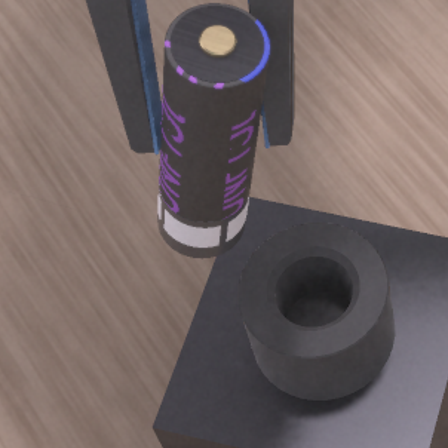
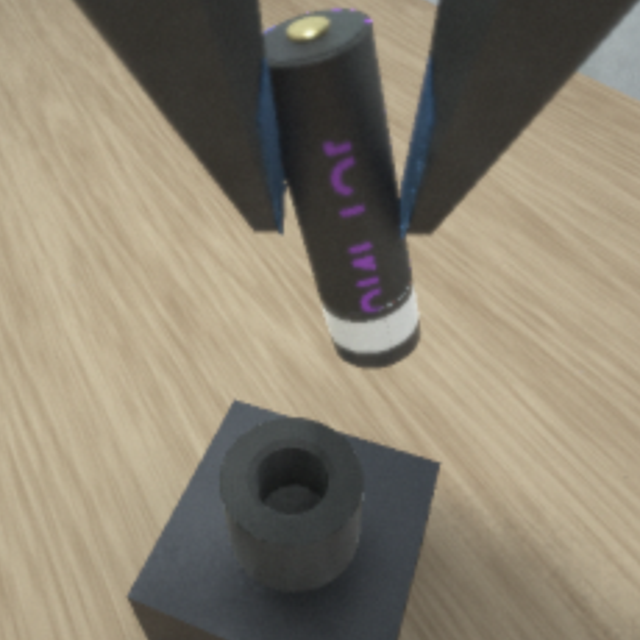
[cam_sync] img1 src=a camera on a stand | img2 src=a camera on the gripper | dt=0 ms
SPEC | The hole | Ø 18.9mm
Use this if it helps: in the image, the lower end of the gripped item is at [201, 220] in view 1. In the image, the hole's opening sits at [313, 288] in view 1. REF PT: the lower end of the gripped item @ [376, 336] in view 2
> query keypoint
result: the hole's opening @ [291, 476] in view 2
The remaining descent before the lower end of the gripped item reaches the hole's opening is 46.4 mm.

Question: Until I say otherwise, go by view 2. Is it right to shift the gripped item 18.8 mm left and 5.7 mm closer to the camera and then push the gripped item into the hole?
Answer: No. Tilt the gripped item's rear end 12° right, pivoting on its bottom. Then make that move, and guide it straight in.
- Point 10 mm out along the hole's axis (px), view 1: [308, 268]
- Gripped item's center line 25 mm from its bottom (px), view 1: [207, 160]
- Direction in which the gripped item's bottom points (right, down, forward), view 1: [-0.20, 0.54, 0.82]
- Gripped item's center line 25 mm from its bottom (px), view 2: [355, 243]
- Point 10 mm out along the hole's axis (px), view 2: [289, 453]
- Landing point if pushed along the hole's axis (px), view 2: [366, 459]
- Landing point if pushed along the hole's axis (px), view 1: [234, 315]
